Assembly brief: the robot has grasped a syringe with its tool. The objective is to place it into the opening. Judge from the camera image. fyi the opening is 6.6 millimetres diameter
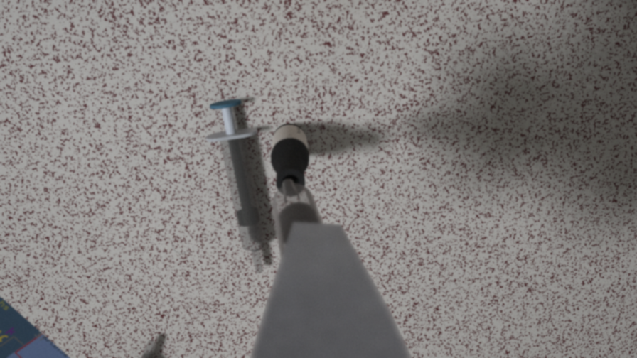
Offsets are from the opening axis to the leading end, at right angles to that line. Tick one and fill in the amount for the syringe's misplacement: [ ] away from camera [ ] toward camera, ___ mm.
Toward camera, 5.5 mm

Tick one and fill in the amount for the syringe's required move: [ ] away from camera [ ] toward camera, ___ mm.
Away from camera, 5.5 mm

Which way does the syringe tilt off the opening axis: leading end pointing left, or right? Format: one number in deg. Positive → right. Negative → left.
-5

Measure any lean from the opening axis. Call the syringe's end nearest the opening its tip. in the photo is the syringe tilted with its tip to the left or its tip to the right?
left
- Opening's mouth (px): (290, 182)
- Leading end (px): (288, 184)
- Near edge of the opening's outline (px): (290, 174)
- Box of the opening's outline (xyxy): [281, 174, 299, 191]
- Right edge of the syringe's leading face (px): (293, 183)
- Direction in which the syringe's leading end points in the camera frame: [-0.15, -0.33, 0.93]
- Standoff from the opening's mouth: 16.9 mm
